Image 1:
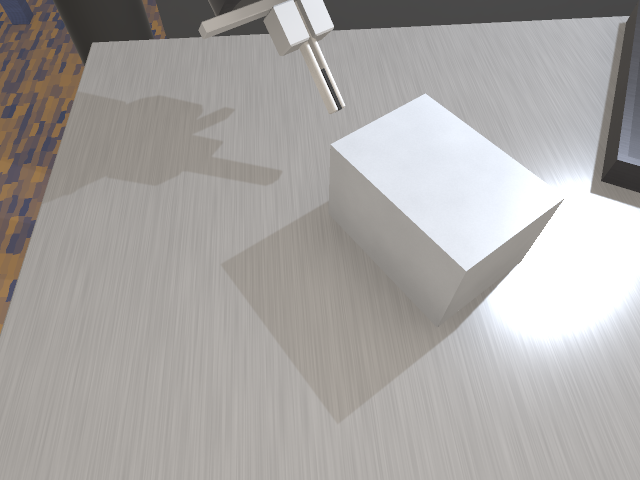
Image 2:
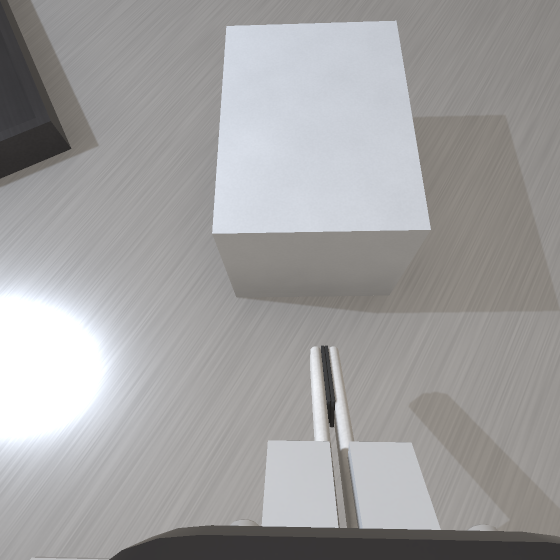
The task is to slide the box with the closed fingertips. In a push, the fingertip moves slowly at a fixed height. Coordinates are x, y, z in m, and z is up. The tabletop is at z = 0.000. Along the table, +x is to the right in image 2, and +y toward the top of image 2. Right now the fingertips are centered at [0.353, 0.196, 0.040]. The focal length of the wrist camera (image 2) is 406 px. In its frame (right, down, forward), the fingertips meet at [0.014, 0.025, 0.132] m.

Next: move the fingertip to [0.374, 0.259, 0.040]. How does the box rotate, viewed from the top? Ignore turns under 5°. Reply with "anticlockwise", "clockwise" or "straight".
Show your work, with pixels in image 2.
The push goes from [323, 357] to [372, 191].
In image 2, it goes mostly up.
The center of mass is at [311, 167]. Projected to the push's height, it's at [312, 150].
The push's line passes right of the center of mass.
Pushing up, right of the center of mass, turns it counterclockwise.
Answer: anticlockwise
